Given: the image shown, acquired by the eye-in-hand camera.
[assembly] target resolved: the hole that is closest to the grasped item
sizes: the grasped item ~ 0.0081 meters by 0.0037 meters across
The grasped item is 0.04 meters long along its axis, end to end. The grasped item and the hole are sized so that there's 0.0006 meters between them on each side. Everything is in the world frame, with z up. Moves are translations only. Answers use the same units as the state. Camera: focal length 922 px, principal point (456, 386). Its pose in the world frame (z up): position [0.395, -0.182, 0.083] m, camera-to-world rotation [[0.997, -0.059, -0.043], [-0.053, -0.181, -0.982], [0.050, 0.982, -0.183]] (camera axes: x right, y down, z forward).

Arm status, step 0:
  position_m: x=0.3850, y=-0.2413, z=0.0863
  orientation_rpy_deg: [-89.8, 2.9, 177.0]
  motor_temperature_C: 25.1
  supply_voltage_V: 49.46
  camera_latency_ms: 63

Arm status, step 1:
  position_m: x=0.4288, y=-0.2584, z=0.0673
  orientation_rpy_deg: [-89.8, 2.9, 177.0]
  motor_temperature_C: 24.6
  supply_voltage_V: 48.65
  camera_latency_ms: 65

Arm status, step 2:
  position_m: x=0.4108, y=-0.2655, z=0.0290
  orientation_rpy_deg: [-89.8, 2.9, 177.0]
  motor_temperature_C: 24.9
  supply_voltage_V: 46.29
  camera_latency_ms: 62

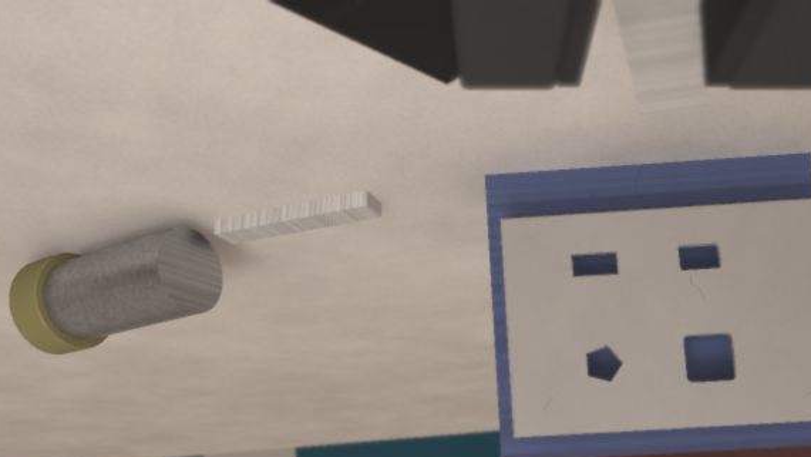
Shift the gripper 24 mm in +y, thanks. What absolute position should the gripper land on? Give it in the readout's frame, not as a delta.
x=0.4108, y=-0.2415, z=0.0290
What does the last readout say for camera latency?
62 ms
